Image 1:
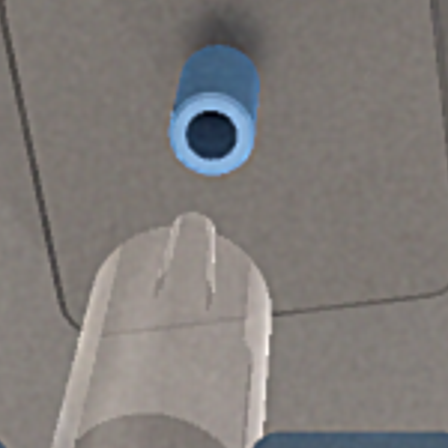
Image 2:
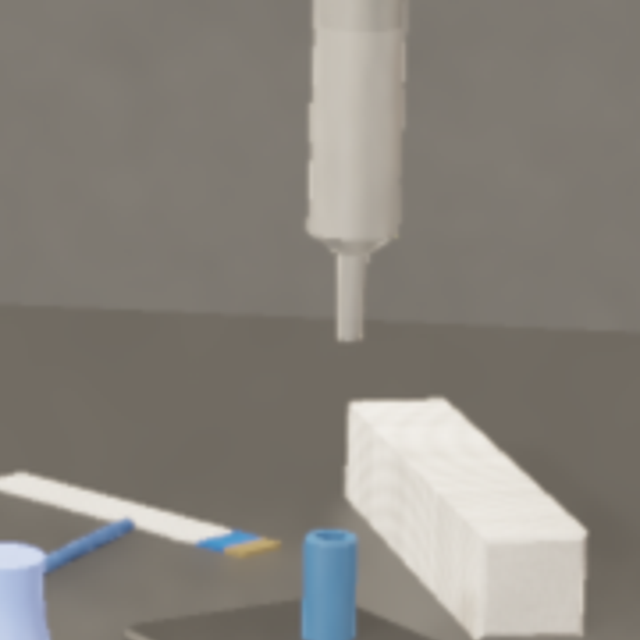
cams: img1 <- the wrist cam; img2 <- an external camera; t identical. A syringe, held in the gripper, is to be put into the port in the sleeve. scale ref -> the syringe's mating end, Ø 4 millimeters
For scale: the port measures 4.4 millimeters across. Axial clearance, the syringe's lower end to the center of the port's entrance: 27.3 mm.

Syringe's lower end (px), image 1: (193, 233)
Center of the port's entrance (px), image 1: (211, 135)
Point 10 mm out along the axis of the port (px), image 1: (205, 175)
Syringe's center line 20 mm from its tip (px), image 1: (175, 343)
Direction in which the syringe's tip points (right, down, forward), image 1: [-0.01, -0.48, 0.88]
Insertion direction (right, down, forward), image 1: [-0.01, -0.48, 0.88]
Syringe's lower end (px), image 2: (349, 338)
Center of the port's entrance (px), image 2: (331, 536)
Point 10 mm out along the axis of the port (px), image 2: (334, 464)
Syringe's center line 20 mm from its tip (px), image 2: (354, 190)
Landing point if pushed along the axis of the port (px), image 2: (343, 535)
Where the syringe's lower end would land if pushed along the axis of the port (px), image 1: (212, 116)

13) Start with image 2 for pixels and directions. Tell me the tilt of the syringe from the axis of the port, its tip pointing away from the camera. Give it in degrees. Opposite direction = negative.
0

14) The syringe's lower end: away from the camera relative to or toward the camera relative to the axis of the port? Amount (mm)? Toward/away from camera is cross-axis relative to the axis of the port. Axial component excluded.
0.7 mm away

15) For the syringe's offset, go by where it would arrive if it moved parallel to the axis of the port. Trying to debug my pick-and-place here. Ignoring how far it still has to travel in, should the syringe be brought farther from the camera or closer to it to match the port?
Closer

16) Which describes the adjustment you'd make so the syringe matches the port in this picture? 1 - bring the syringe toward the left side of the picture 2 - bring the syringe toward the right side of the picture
1

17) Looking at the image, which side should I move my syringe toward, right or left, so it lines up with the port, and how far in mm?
Left, 1.5 mm

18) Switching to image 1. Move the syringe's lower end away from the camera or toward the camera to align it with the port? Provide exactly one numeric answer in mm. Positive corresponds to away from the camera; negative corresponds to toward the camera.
1.7

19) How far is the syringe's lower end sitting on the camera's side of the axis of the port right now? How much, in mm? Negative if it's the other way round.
1.7
